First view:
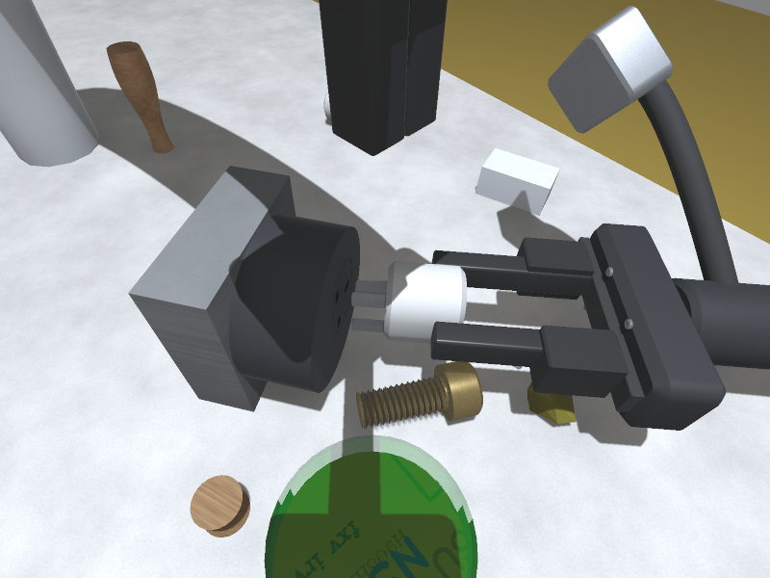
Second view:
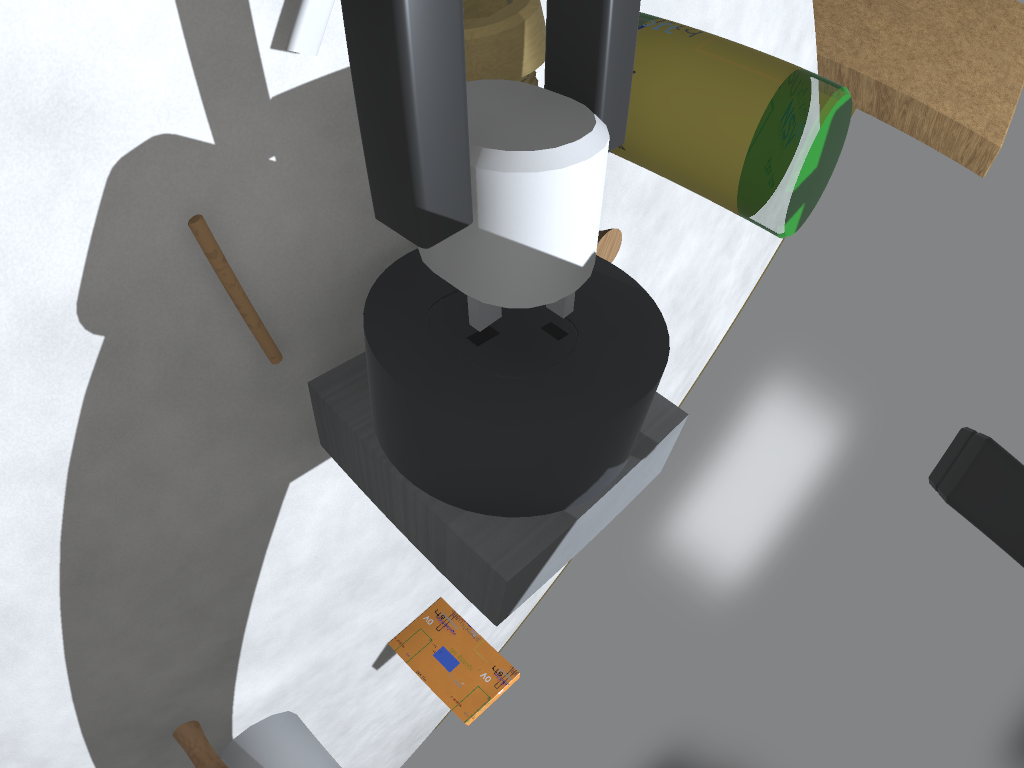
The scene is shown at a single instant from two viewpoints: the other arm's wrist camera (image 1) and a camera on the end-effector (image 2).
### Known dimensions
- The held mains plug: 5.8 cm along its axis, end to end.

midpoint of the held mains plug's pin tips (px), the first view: (353, 298)
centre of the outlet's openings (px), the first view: (343, 296)
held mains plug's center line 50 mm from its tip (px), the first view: (445, 305)
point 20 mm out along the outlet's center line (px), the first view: (378, 303)
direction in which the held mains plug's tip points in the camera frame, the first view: [-1.00, -0.08, 0.01]
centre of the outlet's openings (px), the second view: (502, 324)
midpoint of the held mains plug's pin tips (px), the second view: (505, 307)
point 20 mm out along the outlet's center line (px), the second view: (510, 264)
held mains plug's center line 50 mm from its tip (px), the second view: (504, 141)
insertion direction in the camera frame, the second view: [-0.11, 0.70, 0.70]
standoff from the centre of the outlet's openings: 6.1 mm
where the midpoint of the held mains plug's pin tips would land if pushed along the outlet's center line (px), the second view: (503, 325)
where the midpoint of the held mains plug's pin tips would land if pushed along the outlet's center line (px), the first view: (343, 295)

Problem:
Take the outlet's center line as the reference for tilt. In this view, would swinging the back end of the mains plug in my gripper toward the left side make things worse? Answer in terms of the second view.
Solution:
Yes

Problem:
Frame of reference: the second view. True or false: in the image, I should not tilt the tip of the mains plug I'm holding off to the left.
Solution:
False

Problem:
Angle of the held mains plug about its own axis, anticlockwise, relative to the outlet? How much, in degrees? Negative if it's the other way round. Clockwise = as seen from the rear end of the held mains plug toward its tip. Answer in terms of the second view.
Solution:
0

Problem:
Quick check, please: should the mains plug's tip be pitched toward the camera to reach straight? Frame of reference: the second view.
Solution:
Yes

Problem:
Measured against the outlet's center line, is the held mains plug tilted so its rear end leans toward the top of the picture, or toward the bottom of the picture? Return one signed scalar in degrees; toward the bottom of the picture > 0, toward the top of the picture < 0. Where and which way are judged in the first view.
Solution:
-7
